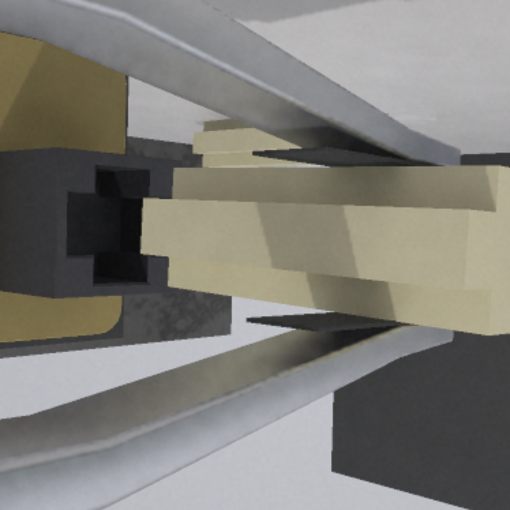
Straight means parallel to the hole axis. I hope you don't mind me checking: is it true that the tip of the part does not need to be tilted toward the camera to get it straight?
No
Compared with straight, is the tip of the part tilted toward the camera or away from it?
The tip is tilted 1.7° away from the camera.
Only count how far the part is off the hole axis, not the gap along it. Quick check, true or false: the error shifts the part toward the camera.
True
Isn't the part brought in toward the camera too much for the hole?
Yes
